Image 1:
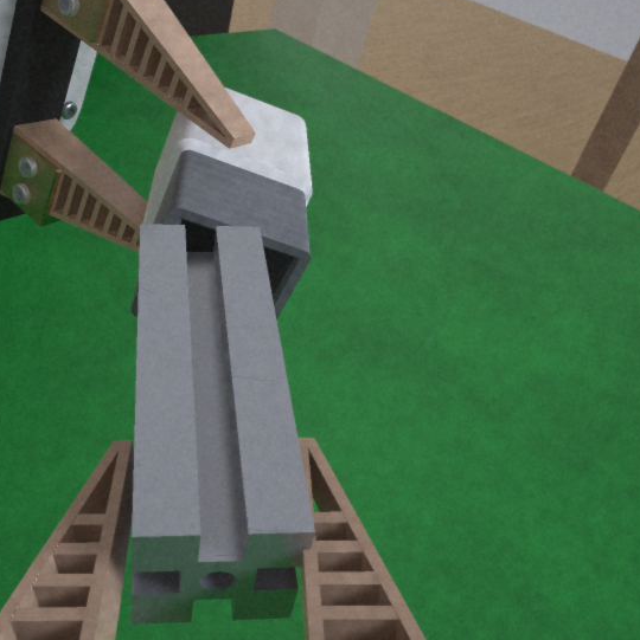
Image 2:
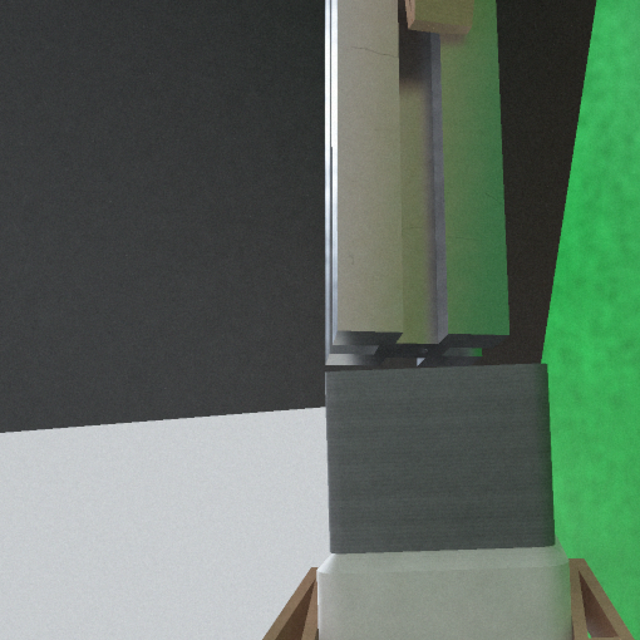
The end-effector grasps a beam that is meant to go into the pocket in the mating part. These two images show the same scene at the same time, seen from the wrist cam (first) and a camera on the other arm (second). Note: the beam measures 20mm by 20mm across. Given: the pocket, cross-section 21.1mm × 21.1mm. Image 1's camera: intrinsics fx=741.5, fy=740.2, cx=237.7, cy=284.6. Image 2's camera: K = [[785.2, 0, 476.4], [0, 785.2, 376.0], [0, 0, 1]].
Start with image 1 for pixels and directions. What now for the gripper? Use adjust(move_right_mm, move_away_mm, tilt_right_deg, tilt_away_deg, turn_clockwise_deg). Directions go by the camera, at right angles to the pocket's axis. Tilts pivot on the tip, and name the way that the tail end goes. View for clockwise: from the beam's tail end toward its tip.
adjust(3.9, 4.8, -7, -2, 16)
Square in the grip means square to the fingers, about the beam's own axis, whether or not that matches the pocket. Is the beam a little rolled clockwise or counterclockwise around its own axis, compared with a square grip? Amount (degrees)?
Clockwise, 7 degrees
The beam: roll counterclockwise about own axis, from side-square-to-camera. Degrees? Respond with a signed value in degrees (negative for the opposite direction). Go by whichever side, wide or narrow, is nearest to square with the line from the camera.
-6
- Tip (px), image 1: x=197, y=271
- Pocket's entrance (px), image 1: x=217, y=285
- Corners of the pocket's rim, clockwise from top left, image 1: x=181, y=222, x=294, y=260, x=249, y=341, x=145, y=309
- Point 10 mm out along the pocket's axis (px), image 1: x=214, y=321
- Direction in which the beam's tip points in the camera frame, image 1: [-0.08, -0.65, 0.76]
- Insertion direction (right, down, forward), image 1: [0.03, -0.61, 0.79]
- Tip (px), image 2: x=411, y=351
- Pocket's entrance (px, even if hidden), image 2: x=442, y=373
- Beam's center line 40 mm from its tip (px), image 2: x=405, y=61
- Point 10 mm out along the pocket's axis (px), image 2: x=439, y=298
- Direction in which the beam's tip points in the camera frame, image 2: [0.03, 0.98, -0.17]
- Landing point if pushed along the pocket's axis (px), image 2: x=411, y=372
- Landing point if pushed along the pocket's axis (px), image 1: x=198, y=262
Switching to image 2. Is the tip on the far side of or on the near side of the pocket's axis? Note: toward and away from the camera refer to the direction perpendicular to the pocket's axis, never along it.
Near side
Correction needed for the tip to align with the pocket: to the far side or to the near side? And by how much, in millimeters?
Far side, 4.7 mm
